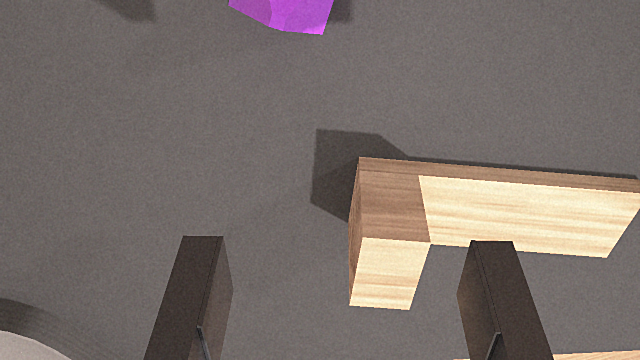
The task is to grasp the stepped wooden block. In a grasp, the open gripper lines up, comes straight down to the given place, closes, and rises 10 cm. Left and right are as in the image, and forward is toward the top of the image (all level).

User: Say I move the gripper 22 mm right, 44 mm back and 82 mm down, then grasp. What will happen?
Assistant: It's held firmly, and lifts cleanly.

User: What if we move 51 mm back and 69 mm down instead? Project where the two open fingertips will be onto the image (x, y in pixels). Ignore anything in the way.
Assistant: (268, 219) and (412, 221)
